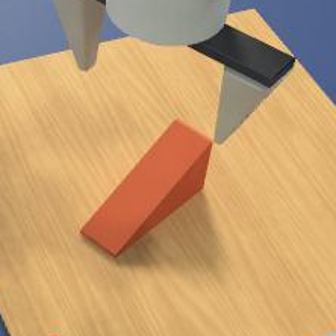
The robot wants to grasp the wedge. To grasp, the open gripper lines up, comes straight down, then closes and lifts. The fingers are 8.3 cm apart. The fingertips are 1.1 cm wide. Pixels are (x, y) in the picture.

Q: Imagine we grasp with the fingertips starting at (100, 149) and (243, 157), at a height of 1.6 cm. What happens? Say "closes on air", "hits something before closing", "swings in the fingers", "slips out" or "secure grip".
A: slips out
